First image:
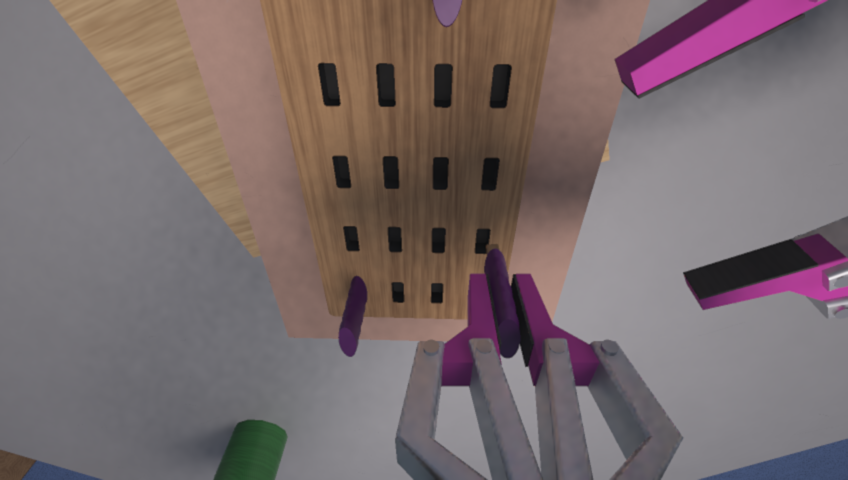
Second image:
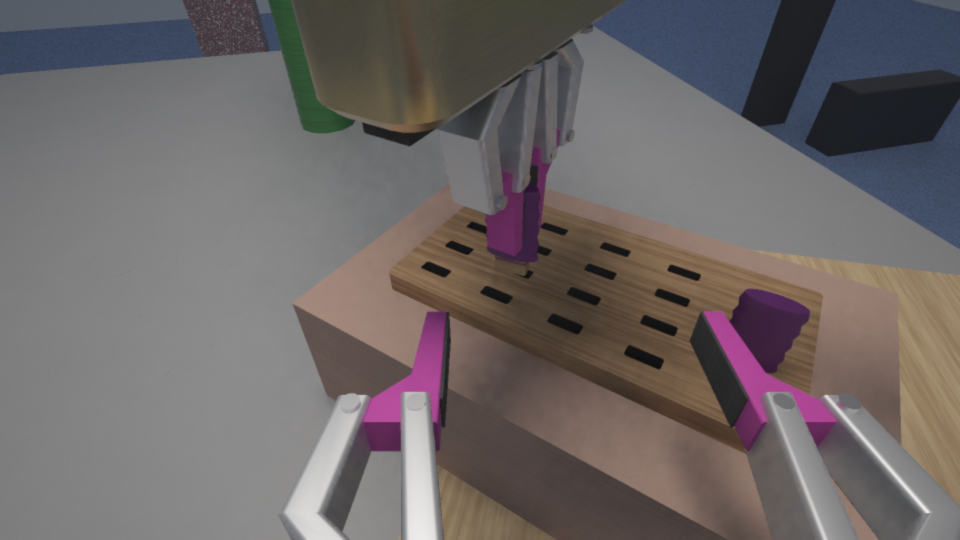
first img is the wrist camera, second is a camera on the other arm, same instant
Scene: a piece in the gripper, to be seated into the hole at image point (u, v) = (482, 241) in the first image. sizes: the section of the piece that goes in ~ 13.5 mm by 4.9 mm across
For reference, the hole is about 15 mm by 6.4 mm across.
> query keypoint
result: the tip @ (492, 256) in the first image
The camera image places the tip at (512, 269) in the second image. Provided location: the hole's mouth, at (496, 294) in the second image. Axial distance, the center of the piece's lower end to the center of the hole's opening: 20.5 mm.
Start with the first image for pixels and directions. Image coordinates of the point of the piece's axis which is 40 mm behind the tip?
(507, 338)

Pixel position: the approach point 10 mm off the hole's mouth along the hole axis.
(484, 255)

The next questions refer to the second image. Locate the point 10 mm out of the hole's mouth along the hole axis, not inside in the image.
(496, 278)

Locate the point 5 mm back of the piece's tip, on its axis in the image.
(512, 260)

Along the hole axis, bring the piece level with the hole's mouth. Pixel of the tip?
(510, 303)

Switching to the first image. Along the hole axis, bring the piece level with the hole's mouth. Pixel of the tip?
(487, 226)

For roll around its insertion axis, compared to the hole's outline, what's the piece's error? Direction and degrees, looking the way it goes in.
Counterclockwise 8°

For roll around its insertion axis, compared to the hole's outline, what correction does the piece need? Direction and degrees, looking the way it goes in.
Clockwise 8°

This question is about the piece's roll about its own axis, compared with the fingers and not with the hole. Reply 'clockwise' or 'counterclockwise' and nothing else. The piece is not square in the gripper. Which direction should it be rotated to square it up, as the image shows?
clockwise

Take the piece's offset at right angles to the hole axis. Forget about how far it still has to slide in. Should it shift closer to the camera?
No

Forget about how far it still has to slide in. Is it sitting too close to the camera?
Yes

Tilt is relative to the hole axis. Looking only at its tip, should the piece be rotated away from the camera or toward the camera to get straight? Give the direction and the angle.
Away from the camera, 2°

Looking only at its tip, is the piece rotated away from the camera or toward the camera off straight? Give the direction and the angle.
Toward the camera, 2°
